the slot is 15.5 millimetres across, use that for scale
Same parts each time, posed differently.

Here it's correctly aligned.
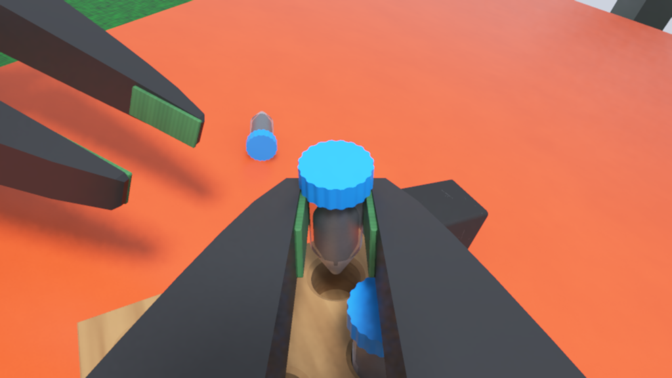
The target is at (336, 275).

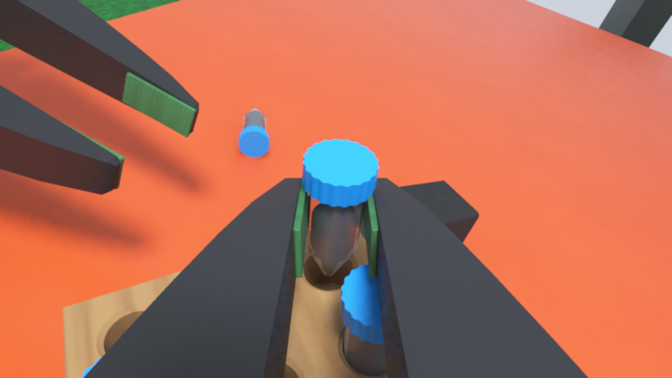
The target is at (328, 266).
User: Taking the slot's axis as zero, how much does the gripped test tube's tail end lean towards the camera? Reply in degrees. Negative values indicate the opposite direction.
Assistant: -1

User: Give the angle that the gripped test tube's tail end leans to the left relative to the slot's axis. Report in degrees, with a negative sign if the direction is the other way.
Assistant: -3
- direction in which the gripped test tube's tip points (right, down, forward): [-0.08, 0.75, 0.66]

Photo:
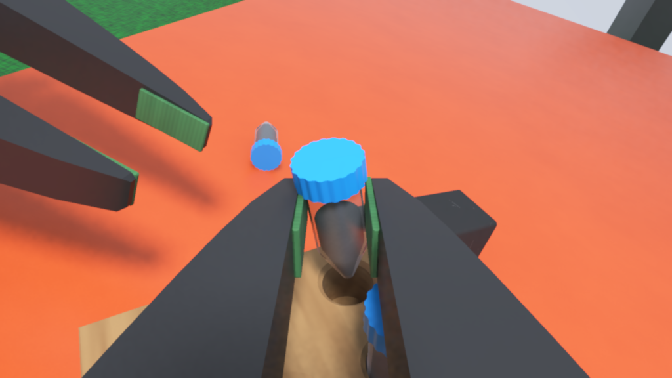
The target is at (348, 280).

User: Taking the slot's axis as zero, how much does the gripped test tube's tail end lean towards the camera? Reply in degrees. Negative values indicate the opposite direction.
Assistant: -2

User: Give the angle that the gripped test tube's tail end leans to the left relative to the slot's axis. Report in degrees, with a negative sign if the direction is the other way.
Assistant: 8
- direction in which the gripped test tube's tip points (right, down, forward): [0.14, 0.78, 0.62]

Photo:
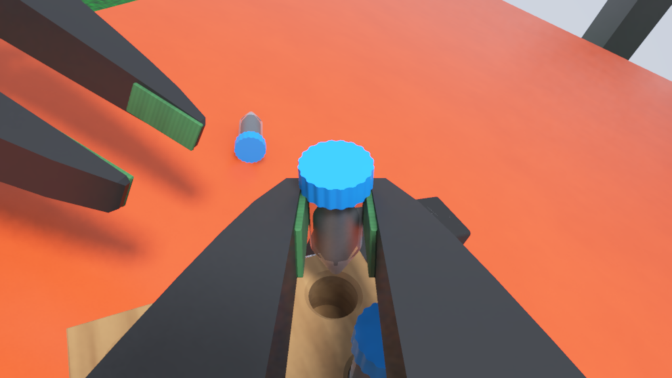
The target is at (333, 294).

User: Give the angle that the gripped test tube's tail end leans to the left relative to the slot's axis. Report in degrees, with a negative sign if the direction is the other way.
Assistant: 6
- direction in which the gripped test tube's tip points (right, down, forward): [0.00, 0.72, 0.69]

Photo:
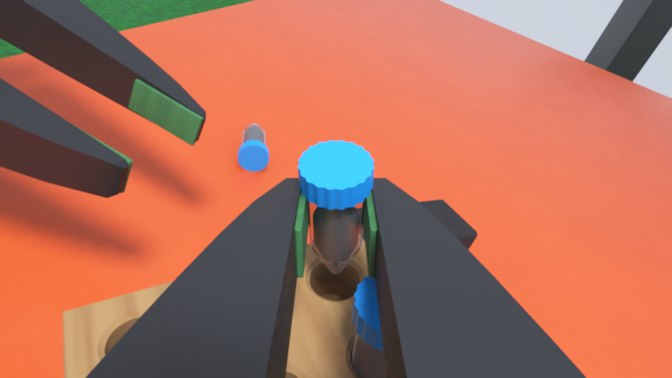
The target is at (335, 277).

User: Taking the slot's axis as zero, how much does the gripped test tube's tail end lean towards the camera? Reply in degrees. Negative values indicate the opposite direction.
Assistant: 4

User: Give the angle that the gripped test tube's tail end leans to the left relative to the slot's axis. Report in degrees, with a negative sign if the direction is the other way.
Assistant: 4
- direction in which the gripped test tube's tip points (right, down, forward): [0.00, 0.72, 0.69]

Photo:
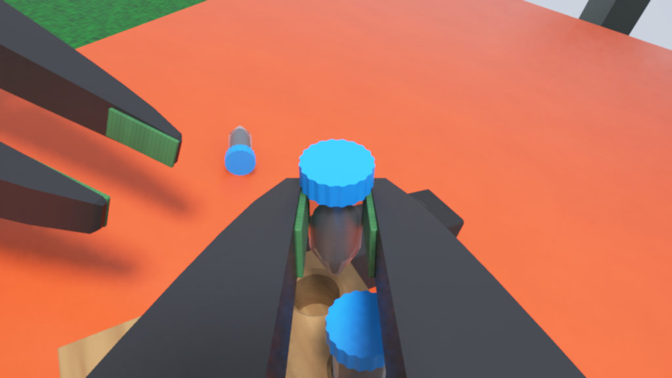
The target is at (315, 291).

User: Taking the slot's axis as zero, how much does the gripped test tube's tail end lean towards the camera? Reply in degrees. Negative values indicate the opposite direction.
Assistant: -1

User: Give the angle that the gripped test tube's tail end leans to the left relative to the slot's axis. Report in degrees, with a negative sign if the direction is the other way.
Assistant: -1
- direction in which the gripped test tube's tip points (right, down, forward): [-0.02, 0.75, 0.67]

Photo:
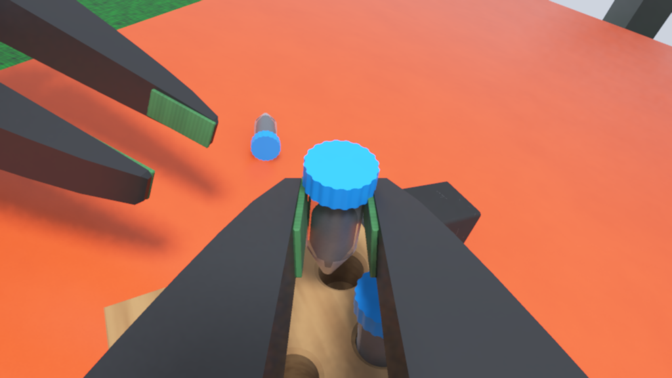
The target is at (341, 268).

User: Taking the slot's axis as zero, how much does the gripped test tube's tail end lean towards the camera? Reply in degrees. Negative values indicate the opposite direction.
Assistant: 0

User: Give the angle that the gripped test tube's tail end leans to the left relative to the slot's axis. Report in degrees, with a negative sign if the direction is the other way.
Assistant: -4
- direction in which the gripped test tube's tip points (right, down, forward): [-0.09, 0.72, 0.69]
